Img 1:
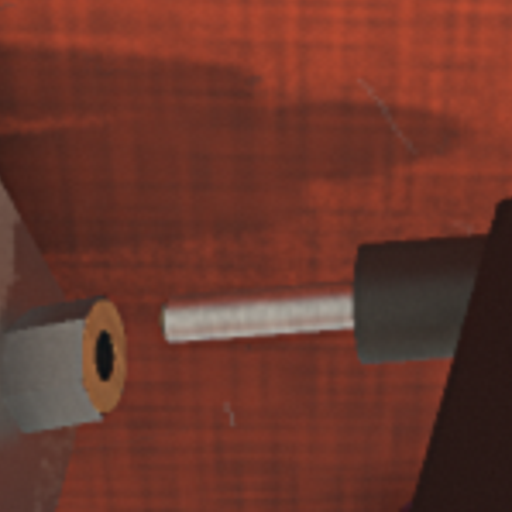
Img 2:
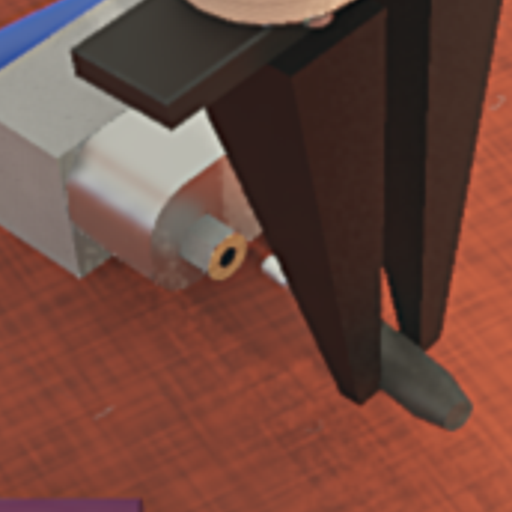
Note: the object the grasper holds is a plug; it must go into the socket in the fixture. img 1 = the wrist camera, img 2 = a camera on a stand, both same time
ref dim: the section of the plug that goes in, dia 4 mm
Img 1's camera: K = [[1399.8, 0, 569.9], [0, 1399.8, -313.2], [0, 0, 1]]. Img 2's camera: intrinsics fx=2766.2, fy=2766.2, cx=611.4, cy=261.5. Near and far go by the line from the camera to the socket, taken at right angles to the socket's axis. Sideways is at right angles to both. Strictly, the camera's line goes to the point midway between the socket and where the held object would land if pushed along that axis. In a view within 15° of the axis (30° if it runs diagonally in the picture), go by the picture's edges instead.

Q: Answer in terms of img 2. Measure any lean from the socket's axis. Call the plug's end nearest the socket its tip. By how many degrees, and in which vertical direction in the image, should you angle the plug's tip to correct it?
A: 5° down

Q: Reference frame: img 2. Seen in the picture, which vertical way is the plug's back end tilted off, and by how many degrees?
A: Down, 5°

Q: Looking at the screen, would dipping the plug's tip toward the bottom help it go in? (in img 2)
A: Yes

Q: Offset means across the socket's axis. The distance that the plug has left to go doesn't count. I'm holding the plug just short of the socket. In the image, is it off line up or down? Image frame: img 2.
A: up

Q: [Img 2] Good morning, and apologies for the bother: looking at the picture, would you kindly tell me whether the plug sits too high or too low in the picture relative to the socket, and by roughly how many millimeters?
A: Too high, by 3 mm

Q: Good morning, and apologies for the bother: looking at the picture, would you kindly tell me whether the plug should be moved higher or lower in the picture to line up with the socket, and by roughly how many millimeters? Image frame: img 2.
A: Lower, by 3 mm

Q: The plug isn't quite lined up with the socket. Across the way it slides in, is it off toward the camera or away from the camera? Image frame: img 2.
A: away

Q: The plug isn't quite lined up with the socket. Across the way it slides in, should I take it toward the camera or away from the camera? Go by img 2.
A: toward

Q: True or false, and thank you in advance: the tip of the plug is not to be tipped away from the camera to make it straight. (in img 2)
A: True

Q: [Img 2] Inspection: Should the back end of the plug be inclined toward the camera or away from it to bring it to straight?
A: The back end should be inclined 5° away from the camera.

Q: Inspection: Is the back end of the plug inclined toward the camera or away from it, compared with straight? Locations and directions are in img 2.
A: The back end is inclined 5° toward the camera.
